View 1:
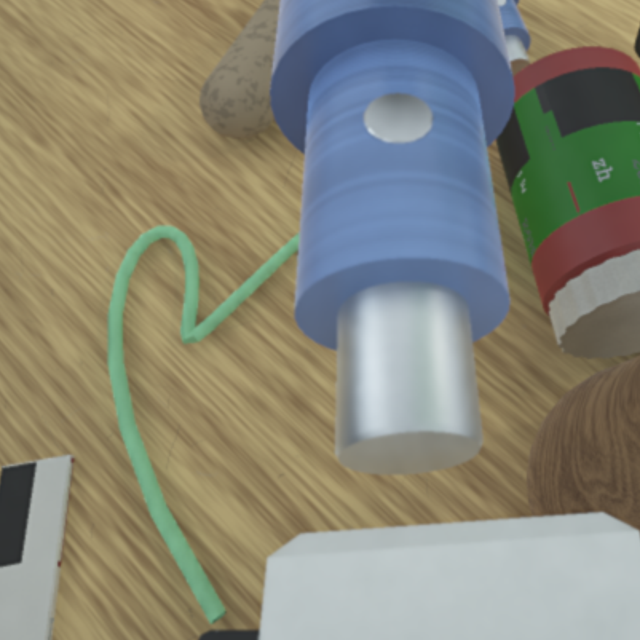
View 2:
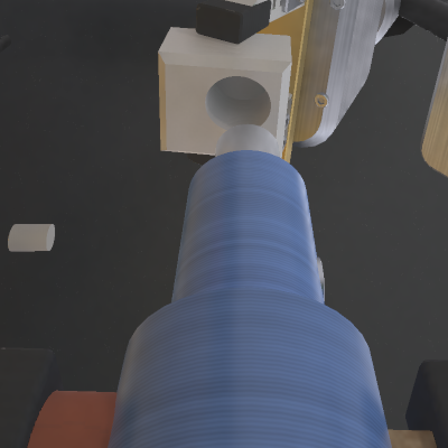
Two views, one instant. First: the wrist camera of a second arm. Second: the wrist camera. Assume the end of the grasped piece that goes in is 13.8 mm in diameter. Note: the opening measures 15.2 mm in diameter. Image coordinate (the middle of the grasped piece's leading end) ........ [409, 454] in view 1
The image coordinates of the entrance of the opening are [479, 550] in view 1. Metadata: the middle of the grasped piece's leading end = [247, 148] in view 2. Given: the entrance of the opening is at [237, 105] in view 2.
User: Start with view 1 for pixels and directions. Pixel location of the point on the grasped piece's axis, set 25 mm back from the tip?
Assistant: [400, 231]
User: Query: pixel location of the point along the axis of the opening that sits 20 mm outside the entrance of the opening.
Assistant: [462, 347]
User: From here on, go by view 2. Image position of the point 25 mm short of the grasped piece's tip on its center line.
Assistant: [247, 242]
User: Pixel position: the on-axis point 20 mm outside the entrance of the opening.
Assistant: [229, 162]
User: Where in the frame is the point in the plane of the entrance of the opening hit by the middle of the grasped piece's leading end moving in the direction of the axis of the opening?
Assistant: [249, 127]
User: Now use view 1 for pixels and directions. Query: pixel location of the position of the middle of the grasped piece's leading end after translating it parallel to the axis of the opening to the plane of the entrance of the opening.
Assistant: [412, 547]
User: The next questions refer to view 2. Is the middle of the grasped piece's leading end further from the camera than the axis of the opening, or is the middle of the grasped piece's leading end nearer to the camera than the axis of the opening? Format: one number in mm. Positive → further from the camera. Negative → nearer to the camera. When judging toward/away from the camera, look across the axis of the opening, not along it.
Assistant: 5.8
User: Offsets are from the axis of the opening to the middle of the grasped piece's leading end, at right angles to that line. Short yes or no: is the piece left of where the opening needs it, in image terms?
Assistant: No
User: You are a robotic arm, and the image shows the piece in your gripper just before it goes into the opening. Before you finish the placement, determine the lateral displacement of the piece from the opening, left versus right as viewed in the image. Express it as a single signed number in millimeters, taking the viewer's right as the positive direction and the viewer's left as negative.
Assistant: +3.2 mm
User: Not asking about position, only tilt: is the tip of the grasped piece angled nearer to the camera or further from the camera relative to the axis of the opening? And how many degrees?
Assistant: 0.7° nearer
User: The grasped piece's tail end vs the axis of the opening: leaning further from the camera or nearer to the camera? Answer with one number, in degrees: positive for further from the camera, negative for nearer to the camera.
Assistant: 0.7
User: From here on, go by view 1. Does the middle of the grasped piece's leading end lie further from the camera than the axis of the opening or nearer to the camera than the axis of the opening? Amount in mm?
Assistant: 3.2 mm nearer
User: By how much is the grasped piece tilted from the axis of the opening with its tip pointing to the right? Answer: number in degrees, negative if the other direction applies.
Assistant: 0.8
